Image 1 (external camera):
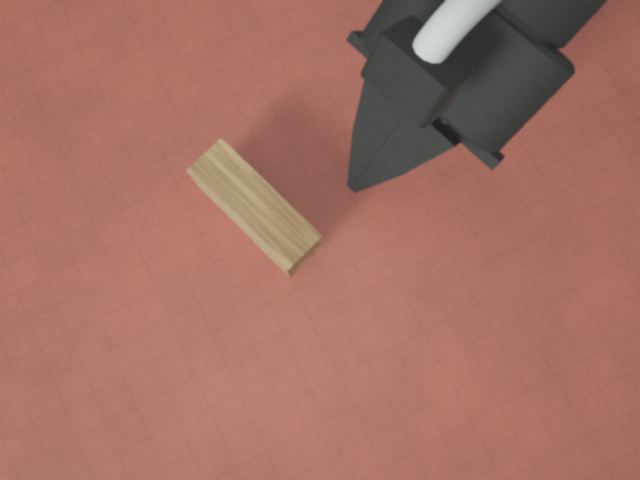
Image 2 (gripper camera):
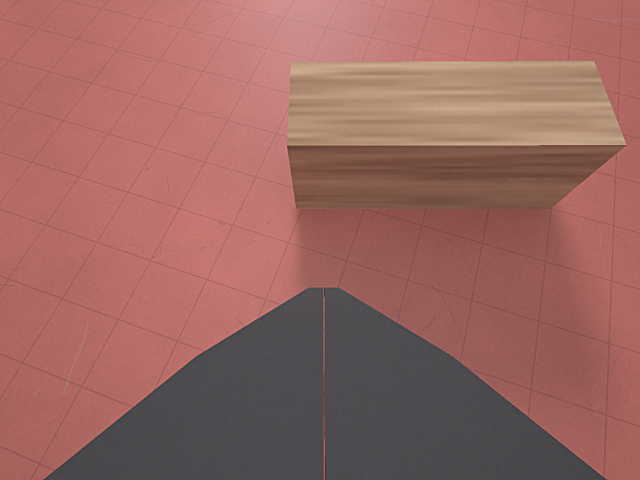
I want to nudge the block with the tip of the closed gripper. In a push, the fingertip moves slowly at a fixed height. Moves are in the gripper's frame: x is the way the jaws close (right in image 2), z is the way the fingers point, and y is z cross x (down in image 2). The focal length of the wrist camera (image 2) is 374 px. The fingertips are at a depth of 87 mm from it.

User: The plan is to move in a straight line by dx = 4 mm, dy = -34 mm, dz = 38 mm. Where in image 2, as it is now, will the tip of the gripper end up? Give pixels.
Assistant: [337, 119]

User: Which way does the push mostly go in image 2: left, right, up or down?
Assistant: up

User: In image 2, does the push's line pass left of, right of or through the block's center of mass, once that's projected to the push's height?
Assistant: Left of it

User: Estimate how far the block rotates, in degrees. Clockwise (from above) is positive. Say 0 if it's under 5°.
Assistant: 20
